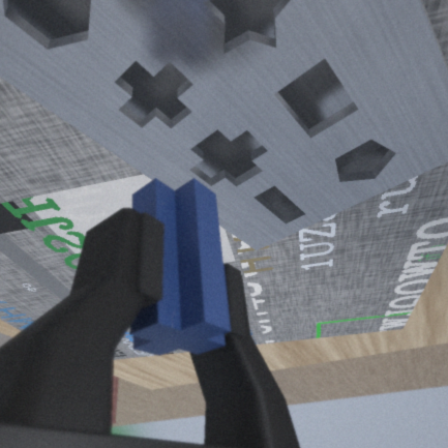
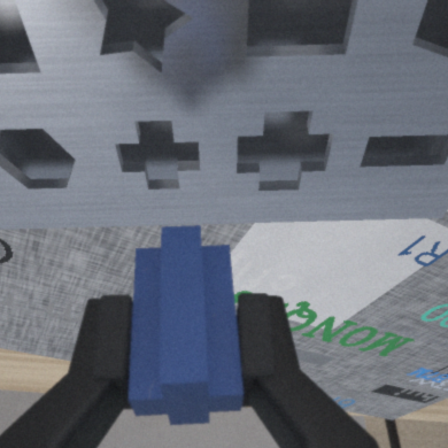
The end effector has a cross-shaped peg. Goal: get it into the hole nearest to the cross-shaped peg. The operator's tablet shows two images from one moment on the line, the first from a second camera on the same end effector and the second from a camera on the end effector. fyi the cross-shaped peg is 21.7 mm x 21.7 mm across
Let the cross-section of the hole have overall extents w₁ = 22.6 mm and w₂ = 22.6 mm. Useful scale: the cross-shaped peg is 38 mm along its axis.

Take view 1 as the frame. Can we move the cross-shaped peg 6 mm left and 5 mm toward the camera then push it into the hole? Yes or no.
No. Swing the cross-shaped peg's rear end 2° left, pivoting on its tip. Then make that move, and slide it straight in.
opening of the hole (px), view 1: [154, 97]
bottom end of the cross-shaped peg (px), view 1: [174, 205]
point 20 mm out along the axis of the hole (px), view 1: [152, 145]
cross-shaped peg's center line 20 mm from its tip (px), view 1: [177, 271]
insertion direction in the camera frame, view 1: [-0.03, -0.88, 0.48]
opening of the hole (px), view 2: [159, 157]
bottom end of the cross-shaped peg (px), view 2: [184, 258]
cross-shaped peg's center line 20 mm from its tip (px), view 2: [185, 330]
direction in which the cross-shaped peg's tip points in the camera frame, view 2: [-0.06, -0.87, 0.50]
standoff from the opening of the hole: 37 mm
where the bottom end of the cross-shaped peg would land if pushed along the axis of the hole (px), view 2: [186, 155]
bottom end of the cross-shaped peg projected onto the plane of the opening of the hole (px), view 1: [174, 112]
